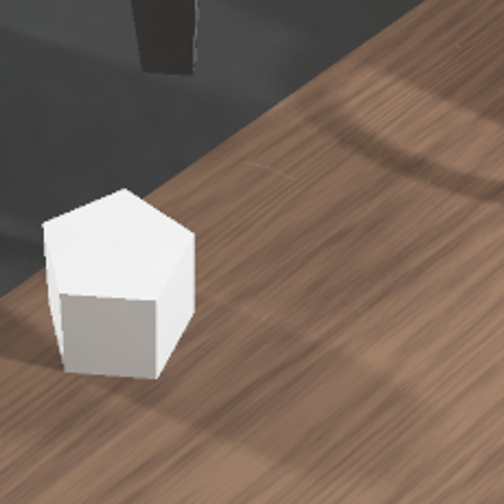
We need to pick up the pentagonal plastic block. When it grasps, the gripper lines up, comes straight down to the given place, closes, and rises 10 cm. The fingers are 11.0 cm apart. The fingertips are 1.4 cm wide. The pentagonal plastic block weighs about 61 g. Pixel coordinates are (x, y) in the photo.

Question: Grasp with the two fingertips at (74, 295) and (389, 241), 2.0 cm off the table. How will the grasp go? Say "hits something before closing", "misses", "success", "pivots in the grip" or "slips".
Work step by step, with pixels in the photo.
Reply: Way in: a finger hits the pentagonal plastic block at (65, 240).
Answer: hits something before closing
